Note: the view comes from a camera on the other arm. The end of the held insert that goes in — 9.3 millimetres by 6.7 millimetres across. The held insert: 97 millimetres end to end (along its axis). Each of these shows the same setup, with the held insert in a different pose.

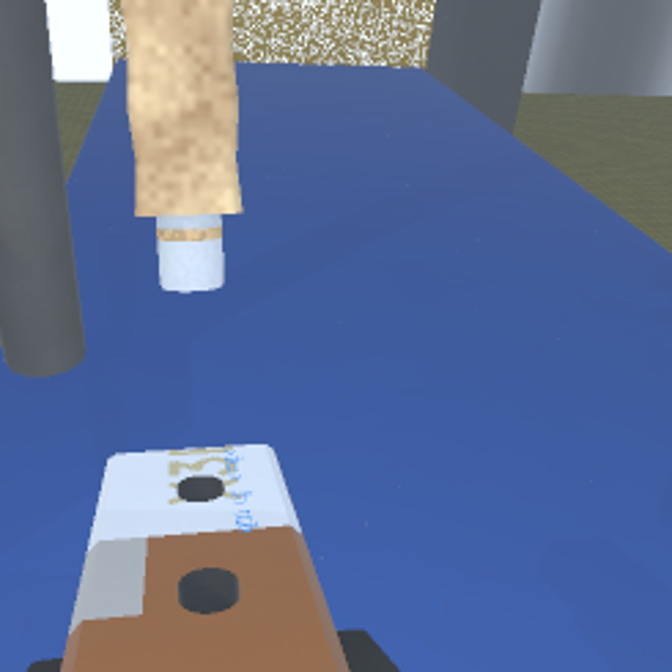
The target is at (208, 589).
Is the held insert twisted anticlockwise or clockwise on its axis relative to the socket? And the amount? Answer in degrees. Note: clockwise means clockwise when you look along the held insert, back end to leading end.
0°
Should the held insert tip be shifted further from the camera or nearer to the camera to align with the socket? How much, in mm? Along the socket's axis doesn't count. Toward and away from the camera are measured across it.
0.0 mm
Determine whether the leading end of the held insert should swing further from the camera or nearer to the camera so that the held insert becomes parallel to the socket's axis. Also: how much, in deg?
0°
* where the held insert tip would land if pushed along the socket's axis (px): (208, 589)

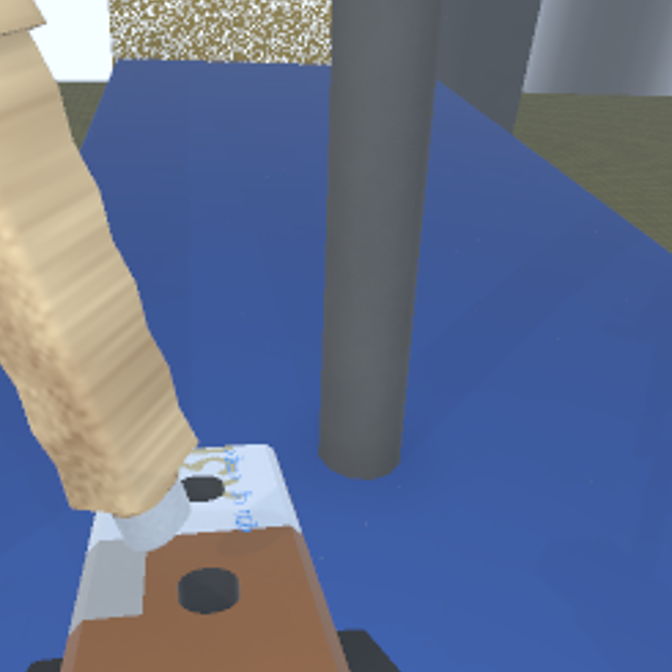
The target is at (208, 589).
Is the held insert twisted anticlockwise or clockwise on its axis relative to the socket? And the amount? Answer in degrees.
clockwise, 35°
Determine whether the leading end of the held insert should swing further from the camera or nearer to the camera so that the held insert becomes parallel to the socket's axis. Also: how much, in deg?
nearer, 9°
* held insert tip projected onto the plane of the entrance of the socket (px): (164, 593)

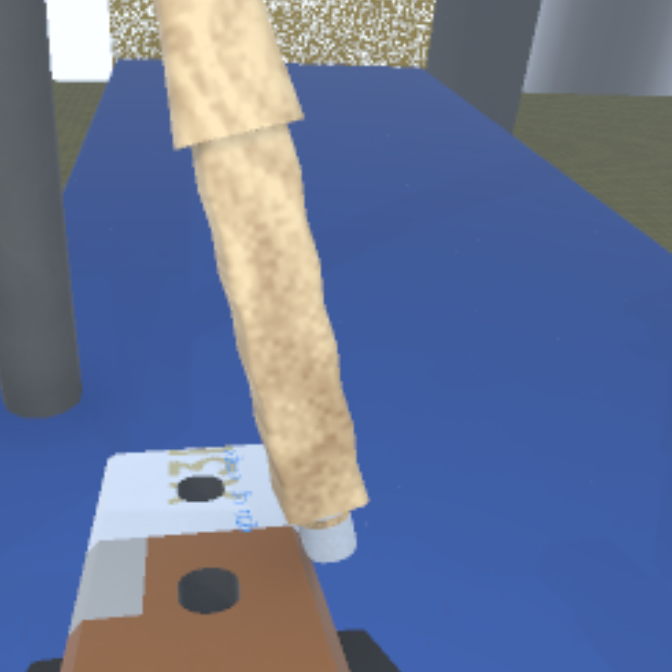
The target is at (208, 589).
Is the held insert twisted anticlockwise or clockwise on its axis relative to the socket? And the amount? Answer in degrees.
anticlockwise, 3°
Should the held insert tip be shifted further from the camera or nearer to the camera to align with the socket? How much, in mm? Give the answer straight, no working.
nearer, 8.7 mm
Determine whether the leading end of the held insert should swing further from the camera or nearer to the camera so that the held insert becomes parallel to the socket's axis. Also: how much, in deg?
nearer, 1°
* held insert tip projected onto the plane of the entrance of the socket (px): (329, 549)

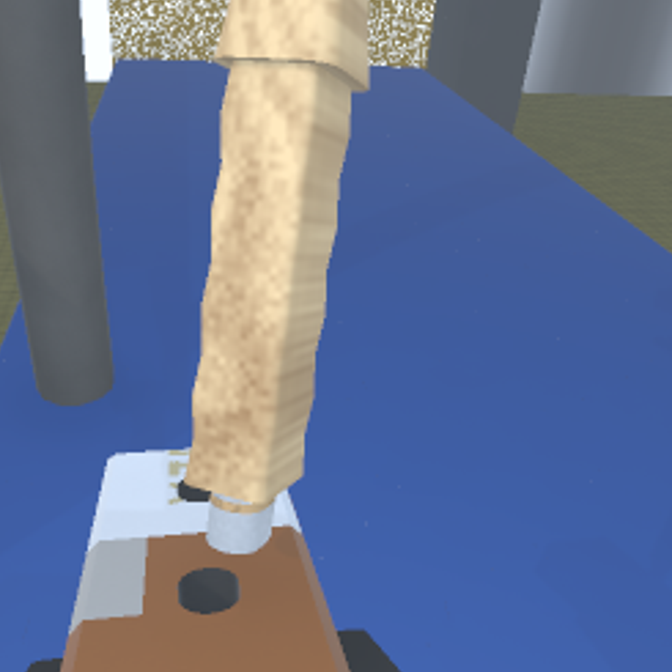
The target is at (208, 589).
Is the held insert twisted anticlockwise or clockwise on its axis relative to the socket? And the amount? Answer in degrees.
clockwise, 31°
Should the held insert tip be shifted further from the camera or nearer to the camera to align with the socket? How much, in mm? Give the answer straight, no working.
nearer, 0.9 mm
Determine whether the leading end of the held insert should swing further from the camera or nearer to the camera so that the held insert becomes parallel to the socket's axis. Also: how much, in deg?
further, 3°
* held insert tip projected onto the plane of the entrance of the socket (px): (240, 583)

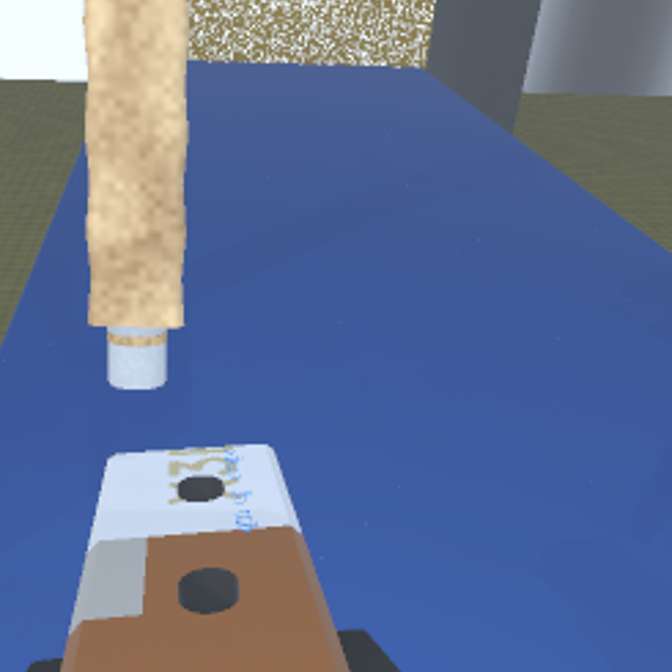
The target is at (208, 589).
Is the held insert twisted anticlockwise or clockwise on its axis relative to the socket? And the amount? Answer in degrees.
anticlockwise, 1°
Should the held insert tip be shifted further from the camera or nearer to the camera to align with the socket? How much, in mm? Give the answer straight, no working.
nearer, 6.7 mm
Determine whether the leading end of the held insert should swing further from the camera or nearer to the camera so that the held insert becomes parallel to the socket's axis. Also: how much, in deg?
0°
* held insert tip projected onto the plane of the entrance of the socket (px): (152, 566)

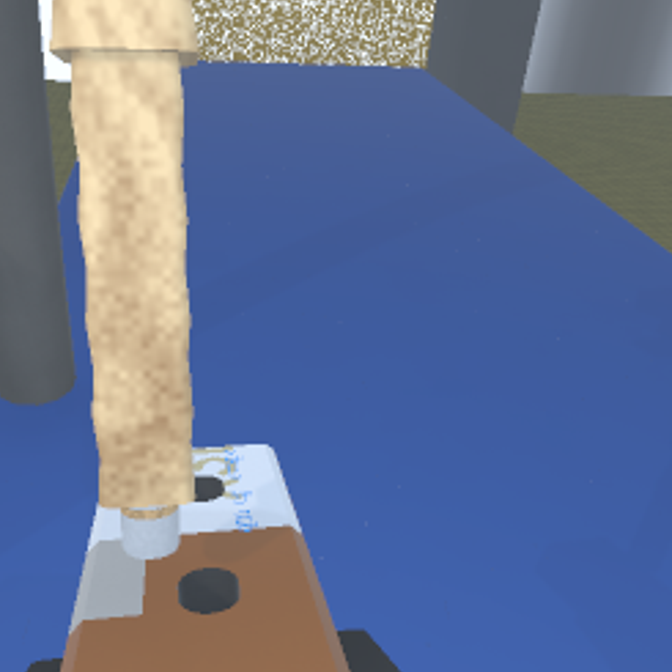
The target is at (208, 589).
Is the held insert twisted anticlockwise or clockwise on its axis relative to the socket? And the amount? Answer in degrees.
0°
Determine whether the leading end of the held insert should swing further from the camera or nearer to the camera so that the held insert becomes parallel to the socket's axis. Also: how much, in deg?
nearer, 1°
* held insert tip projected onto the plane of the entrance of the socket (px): (155, 590)

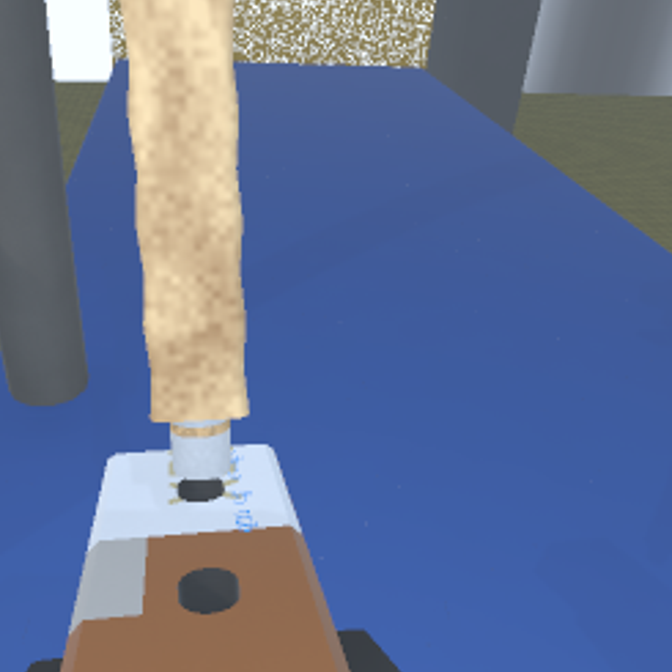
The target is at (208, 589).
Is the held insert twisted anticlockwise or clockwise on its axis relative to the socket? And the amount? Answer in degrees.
0°
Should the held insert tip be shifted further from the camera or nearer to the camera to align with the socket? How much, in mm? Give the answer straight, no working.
nearer, 0.2 mm
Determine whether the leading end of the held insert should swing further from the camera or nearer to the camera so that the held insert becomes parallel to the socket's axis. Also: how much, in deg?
0°
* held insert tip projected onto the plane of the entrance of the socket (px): (208, 588)

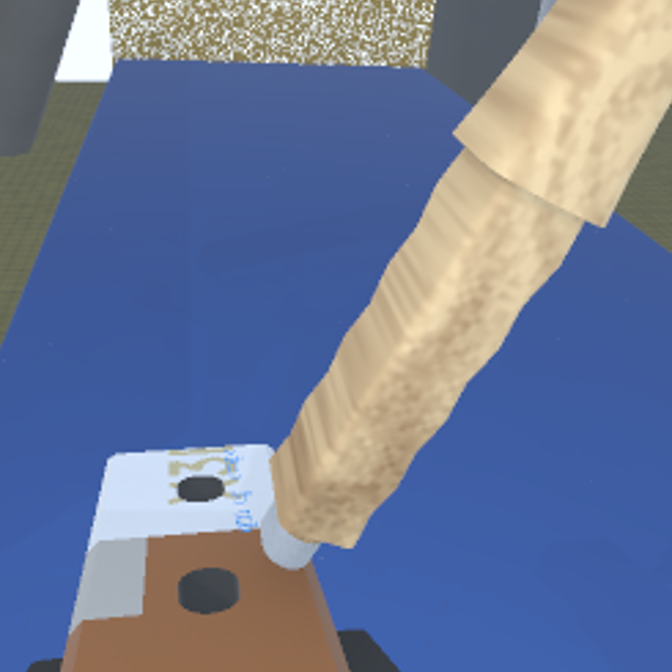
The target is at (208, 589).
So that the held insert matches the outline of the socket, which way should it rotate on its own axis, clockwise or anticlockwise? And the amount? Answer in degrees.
clockwise, 3°
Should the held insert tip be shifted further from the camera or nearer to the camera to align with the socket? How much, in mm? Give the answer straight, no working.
nearer, 6.8 mm
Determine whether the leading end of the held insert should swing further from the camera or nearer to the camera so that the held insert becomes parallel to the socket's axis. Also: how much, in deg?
nearer, 16°
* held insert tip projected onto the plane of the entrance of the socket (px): (283, 557)
